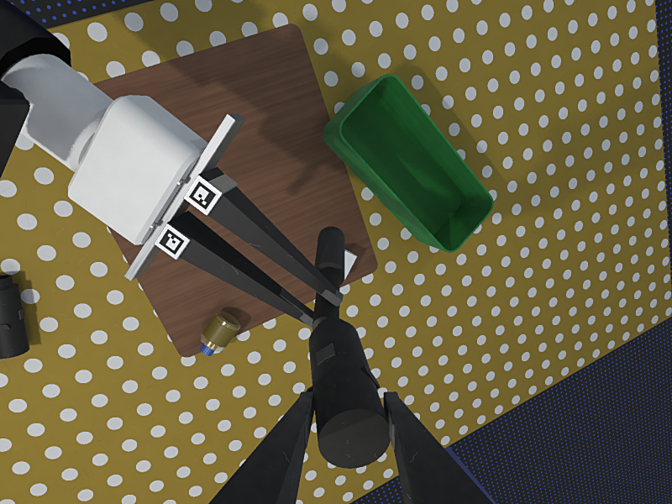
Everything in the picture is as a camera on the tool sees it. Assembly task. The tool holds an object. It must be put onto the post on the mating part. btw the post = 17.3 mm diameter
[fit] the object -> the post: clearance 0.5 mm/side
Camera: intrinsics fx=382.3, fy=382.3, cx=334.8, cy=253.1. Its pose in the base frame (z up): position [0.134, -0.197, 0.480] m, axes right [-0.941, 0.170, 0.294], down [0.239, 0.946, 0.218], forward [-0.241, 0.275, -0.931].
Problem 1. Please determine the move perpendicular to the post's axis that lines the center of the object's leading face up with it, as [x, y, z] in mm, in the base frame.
[4.5, 2.6, -2.2]

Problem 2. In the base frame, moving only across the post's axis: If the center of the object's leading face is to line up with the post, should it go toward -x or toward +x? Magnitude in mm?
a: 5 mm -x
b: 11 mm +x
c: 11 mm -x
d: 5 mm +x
d

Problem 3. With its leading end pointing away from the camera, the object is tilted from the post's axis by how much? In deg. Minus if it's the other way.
10

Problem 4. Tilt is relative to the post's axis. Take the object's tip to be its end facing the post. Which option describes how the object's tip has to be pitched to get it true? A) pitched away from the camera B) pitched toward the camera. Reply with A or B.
B

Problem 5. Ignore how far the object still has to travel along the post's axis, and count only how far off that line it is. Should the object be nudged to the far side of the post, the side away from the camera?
Yes

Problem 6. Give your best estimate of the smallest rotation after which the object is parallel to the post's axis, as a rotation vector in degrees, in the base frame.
[-8, 9, 1]

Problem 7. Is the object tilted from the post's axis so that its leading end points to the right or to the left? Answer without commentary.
left

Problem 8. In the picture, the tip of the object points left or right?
left

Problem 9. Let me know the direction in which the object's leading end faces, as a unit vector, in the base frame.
[-0.19, -0.06, -0.98]
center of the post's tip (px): [325, 327]
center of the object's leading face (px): [332, 333]
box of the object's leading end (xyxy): [314, 317, 349, 349]
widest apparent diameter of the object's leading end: 36 px
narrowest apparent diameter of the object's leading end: 31 px
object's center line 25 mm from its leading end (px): [337, 356]
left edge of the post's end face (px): [312, 327]
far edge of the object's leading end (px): [331, 348]
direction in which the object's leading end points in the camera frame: [-0.12, -0.31, 0.94]
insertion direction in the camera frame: [0.02, -0.46, 0.89]
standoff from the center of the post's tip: 10 mm
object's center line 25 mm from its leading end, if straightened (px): [331, 362]
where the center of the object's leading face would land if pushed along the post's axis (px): [332, 323]
